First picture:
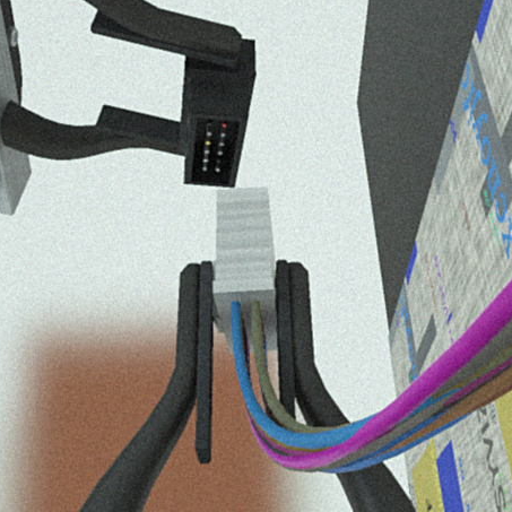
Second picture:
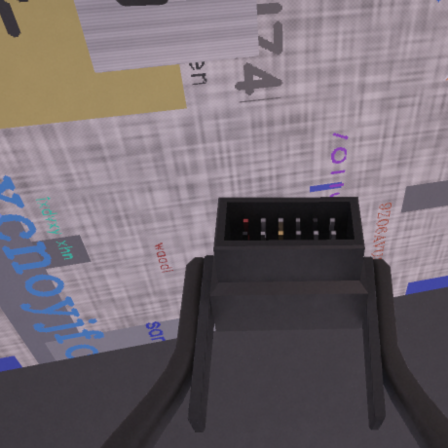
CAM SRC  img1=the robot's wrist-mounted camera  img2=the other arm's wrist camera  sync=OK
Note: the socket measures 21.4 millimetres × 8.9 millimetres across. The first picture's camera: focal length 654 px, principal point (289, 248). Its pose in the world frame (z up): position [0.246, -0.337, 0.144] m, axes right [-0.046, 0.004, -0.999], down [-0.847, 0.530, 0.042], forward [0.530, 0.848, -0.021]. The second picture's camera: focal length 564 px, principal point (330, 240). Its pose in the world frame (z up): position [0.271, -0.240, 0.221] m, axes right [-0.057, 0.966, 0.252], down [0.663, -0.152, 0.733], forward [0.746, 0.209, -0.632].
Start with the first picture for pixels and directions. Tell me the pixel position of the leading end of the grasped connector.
(247, 222)
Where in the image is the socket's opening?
(214, 153)
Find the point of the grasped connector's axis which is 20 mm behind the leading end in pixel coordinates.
(249, 323)
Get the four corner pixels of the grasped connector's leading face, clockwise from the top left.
(216, 188), (267, 185), (274, 252), (230, 254)
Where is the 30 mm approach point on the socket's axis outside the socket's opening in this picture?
(211, 271)
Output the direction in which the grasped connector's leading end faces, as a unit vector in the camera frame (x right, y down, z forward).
[-0.05, -0.84, 0.53]
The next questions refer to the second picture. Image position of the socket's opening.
(289, 220)
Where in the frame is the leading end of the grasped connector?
(176, 48)
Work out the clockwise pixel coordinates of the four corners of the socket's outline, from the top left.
(227, 202), (350, 201), (354, 239), (223, 240)
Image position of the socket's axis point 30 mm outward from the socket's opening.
(290, 60)
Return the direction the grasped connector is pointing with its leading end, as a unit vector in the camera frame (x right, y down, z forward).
[-0.05, 0.66, 0.75]
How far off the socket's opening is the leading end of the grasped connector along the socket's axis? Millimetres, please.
29 mm
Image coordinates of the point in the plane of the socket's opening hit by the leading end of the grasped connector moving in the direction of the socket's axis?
(200, 199)
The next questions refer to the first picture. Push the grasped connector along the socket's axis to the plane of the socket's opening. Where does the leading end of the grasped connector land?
(246, 106)
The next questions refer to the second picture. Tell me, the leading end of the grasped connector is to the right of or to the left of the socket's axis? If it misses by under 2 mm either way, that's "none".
left
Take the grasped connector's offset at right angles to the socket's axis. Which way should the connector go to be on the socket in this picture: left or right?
right
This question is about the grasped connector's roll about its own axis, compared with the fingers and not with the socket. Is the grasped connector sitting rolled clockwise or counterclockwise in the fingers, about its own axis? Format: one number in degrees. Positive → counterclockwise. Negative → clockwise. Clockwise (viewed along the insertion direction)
5
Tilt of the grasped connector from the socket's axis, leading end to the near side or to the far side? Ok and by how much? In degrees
0°
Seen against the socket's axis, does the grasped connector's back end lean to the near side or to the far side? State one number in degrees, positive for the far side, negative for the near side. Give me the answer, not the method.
0
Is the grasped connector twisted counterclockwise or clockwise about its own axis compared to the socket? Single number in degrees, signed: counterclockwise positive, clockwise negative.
13
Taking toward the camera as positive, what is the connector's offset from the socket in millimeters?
-6 mm
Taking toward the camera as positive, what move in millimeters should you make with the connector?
6 mm
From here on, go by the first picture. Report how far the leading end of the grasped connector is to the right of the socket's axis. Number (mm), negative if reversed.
7
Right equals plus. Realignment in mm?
-7 mm
